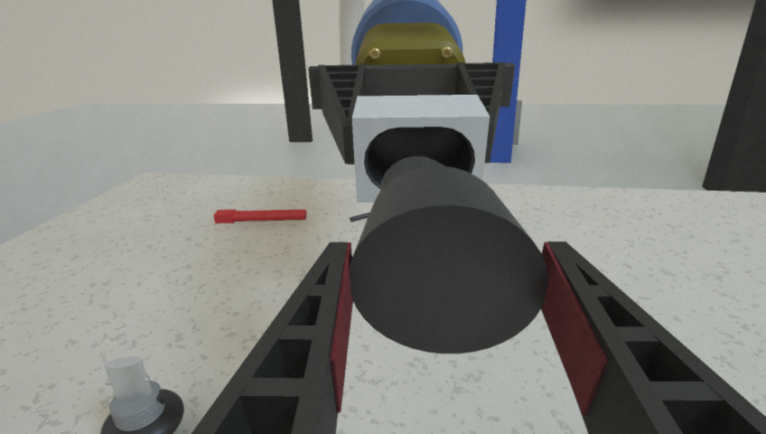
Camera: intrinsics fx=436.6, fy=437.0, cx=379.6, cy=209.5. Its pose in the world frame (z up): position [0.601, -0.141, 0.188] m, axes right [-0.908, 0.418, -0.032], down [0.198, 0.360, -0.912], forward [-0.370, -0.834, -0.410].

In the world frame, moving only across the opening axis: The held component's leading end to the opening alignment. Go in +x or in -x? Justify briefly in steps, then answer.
Move right ≈ -2.7 mm, along [-0.88, 0.46, 0.14]
Move away from the camera ≈ -3.3 mm, along [-0.18, -0.04, -0.98]
x: -2.7 × -0.88 + -3.3 × -0.18 = 3.0 mm
So: +x
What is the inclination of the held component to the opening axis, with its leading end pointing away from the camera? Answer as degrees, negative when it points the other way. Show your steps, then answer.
If it were straight, the held component would be seen about 29° from end-on
It's seen about 29° from end-on
Its rear end leans 29 - 29 = 0°
So: 0
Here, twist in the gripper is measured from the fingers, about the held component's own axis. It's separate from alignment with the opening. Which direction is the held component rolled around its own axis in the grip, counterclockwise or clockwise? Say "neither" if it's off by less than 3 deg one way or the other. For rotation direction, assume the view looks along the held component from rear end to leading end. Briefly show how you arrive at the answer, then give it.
Across its leading end, its midline runs from (388, 171) to (475, 218)
Square in the fingers, that would run from (381, 196) to (485, 195)
So it's rolled about 31° clockwise
So: clockwise
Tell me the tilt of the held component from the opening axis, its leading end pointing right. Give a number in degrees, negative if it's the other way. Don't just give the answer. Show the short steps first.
Leading end at (433, 195)
30 mm back along its center line: (443, 259)
If it were straight, that would be at (443, 259)
The difference has a component of 0.0 px left
At about 4.4 px/mm, that's 0.0 / 4.4 = 0.0 mm
Its rear end leans asin(0.0 / 30) = 0° that way
So: 0
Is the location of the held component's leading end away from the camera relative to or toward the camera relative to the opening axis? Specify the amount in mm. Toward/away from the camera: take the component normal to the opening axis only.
3.3 mm away
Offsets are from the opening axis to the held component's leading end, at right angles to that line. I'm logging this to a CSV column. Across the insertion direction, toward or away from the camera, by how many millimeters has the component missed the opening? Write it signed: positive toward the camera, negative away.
-3.3
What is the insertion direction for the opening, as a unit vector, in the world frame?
[-0.44, -0.89, 0.12]
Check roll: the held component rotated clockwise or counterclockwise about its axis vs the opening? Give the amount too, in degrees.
31 deg clockwise
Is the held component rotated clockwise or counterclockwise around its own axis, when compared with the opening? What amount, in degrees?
31 deg clockwise
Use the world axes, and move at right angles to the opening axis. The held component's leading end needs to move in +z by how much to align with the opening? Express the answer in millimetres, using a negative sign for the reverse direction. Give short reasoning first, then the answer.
Move right ≈ -2.7 mm, along [-0.88, 0.46, 0.14]
Move away from the camera ≈ -3.3 mm, along [-0.18, -0.04, -0.98]
z: -2.7 × 0.14 + -3.3 × -0.98 = 2.9 mm
So: 2.9
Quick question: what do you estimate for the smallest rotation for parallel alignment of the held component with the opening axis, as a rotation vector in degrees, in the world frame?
[0, 0, 0]
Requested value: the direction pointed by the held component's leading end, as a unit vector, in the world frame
[-0.44, -0.89, 0.12]
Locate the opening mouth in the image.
(419, 162)
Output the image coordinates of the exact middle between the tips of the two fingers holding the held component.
(444, 266)
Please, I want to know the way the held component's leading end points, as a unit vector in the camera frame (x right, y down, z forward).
[0.03, -0.51, 0.86]
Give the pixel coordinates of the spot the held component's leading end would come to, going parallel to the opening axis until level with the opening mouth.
(429, 170)
